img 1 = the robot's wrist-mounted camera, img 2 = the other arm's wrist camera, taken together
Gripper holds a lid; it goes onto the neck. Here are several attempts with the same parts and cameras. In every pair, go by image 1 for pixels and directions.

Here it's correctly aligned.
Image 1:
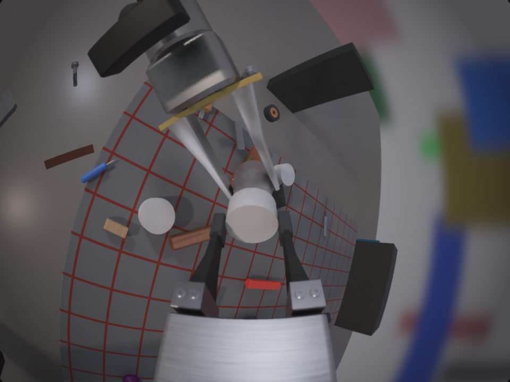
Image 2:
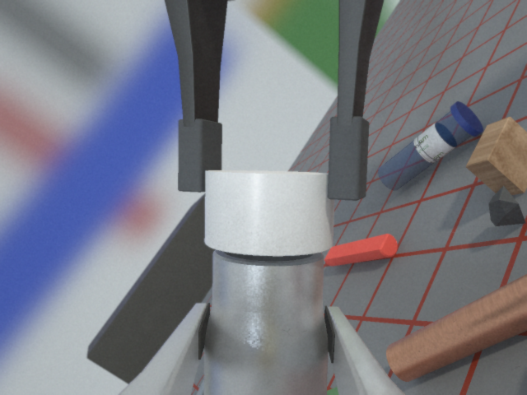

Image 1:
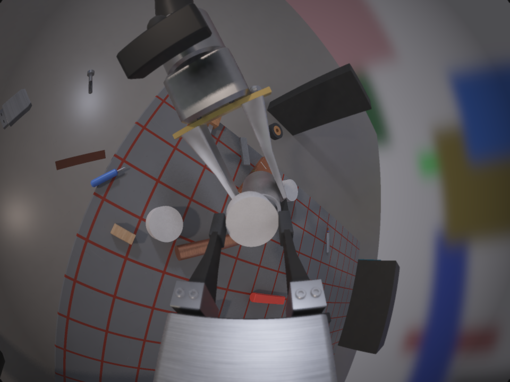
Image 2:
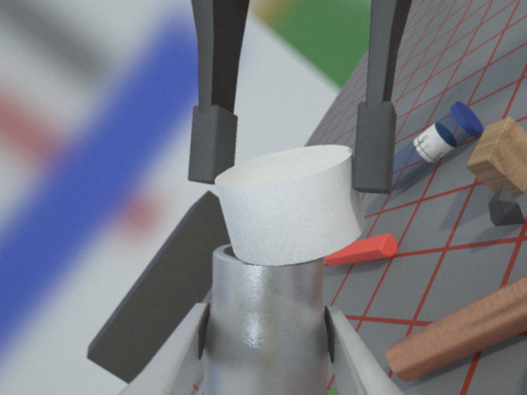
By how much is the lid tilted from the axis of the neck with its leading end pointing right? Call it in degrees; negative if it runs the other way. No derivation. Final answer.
-7.8
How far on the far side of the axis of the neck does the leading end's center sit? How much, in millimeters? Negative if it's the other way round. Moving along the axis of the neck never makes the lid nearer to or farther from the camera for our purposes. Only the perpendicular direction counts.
-1.6

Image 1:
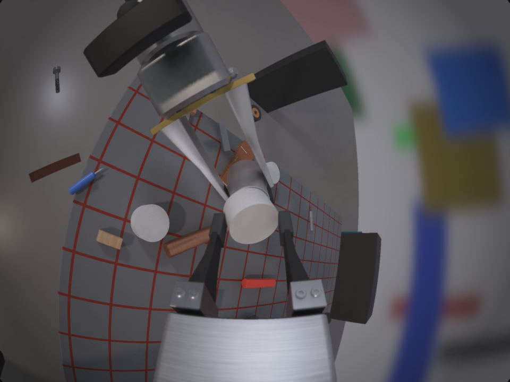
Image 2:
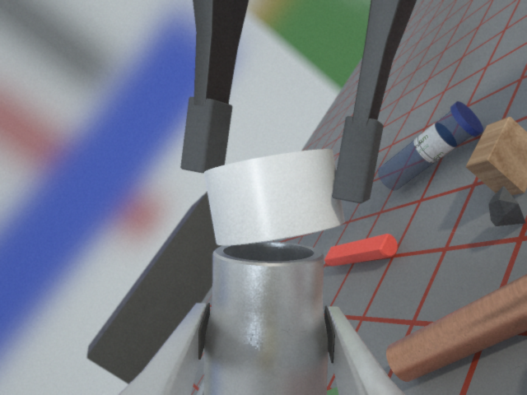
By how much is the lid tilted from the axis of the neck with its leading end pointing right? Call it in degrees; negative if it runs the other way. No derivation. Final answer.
-12.0
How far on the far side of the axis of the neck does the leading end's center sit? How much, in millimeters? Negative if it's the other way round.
-0.7

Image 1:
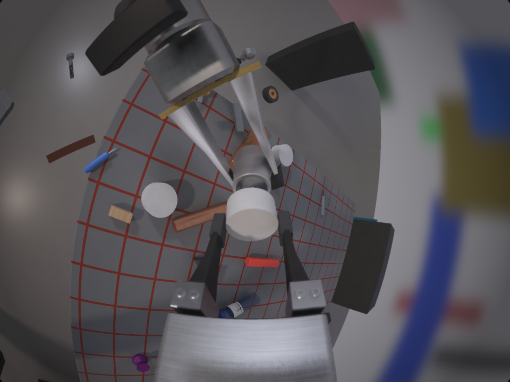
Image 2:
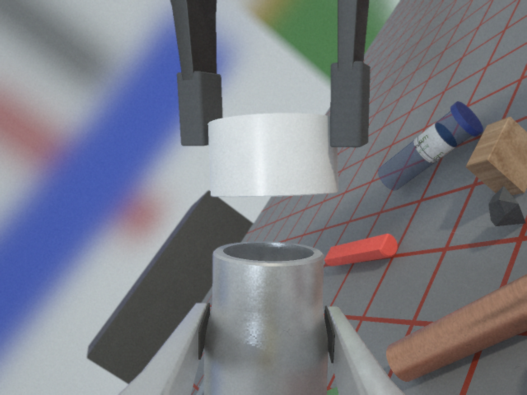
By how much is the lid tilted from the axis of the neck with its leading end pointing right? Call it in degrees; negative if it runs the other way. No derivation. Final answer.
-3.7
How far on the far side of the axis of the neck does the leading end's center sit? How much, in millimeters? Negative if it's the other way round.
+2.6

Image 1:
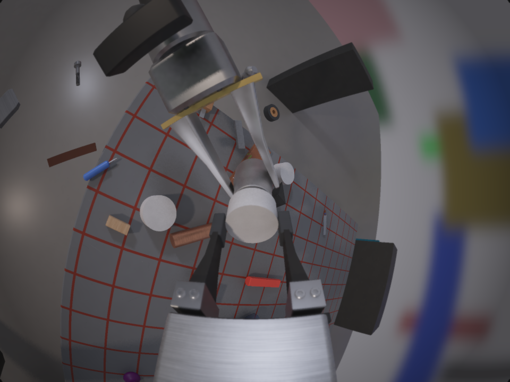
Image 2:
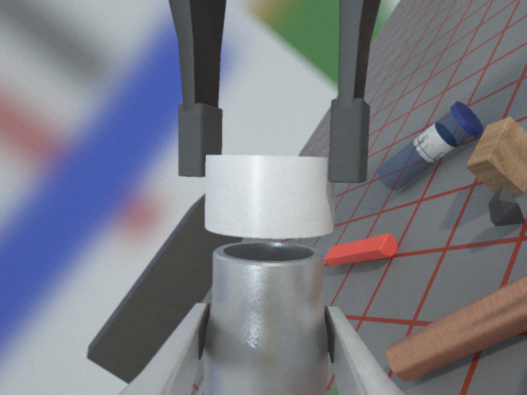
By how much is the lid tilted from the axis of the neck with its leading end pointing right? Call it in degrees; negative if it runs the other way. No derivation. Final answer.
0.0
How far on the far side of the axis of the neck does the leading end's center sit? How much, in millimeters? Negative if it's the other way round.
0.0

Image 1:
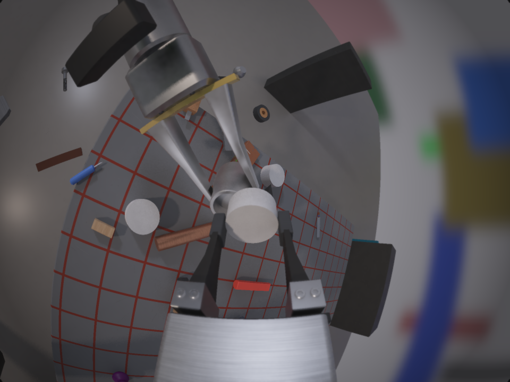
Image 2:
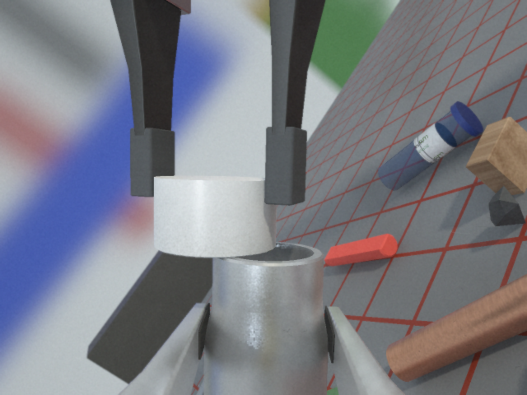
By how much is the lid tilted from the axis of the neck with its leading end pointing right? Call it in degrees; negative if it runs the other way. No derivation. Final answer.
0.0
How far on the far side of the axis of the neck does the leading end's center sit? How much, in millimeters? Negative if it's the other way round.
-3.0
